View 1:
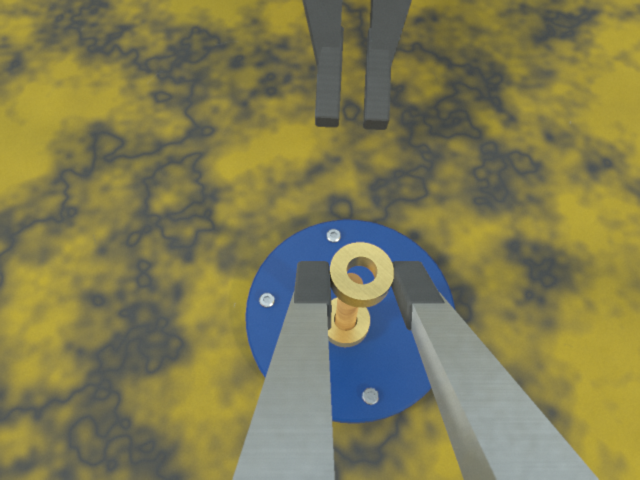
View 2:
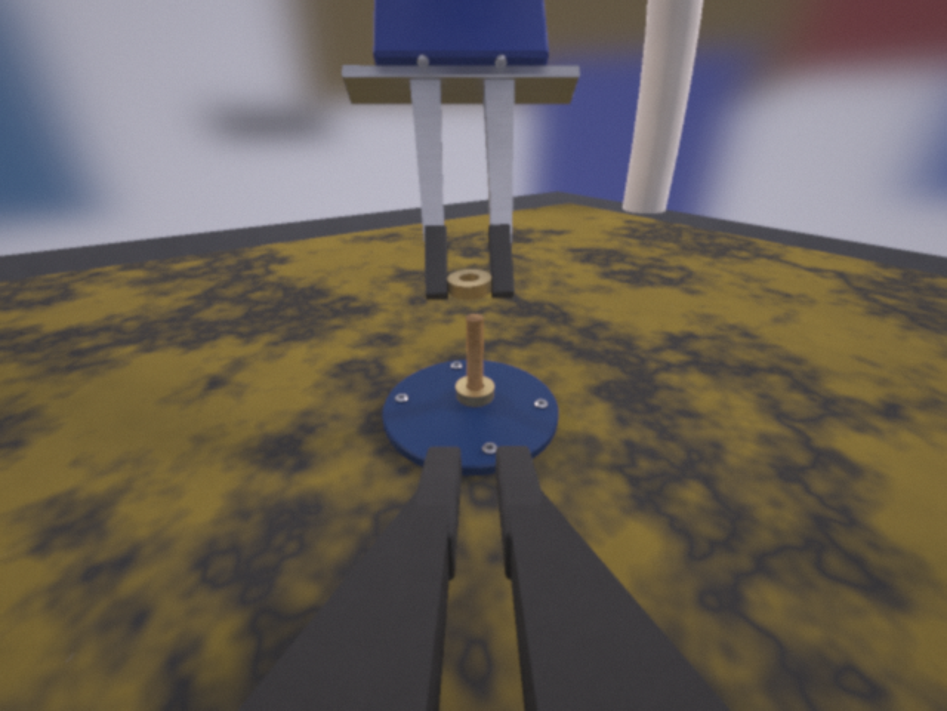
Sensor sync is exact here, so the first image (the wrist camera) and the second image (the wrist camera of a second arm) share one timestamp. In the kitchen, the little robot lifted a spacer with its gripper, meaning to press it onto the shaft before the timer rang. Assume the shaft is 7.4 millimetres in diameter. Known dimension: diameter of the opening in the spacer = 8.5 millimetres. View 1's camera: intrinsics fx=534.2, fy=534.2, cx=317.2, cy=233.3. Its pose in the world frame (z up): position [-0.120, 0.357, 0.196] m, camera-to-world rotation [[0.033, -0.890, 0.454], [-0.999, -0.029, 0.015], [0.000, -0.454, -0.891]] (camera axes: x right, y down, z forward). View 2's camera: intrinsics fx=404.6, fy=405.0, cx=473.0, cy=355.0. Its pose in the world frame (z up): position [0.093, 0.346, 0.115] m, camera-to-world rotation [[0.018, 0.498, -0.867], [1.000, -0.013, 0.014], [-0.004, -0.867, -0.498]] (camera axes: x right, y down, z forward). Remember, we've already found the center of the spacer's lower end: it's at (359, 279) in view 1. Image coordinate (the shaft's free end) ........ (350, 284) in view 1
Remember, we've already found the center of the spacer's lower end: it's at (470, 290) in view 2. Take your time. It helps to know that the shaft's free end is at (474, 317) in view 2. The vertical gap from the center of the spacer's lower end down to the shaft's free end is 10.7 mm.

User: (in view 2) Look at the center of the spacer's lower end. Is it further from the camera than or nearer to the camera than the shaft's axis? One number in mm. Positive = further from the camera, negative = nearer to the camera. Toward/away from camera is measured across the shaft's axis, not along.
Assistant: 2.7
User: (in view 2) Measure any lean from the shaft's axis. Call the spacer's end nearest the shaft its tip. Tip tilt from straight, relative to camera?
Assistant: 3° away from the camera.
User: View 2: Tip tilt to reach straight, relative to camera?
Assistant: 3° toward the camera.
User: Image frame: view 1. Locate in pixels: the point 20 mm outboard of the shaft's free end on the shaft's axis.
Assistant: (355, 256)
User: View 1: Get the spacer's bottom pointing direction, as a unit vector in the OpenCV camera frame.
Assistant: [-0.04, 0.50, 0.86]
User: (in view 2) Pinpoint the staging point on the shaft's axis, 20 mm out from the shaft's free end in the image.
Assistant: (474, 270)
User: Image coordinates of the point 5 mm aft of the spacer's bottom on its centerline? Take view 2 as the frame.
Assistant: (469, 279)
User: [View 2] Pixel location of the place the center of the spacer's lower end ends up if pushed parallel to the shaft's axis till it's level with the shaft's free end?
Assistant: (470, 315)
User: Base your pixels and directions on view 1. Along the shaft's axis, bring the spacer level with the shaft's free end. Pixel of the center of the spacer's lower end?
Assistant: (357, 292)
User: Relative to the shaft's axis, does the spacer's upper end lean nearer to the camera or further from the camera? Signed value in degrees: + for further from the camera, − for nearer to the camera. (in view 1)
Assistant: 4
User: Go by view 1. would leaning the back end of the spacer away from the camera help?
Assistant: no
